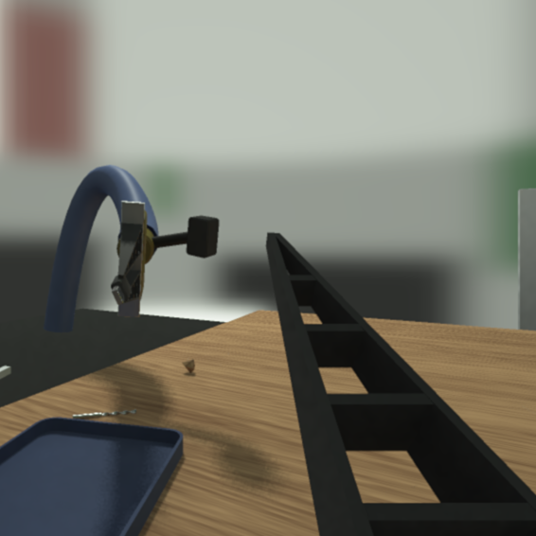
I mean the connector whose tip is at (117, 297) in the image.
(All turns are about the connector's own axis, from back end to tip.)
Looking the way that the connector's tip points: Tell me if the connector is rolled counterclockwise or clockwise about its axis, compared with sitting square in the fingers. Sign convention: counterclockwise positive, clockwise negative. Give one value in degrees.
-26.9

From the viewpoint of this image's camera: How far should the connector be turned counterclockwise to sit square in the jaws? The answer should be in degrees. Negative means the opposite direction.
-26.9

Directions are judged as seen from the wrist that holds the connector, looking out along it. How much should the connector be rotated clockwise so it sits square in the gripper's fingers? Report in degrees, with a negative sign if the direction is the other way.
-26.9

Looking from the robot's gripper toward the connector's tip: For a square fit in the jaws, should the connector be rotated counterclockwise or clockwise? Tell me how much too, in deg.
Counterclockwise, 26.9 deg
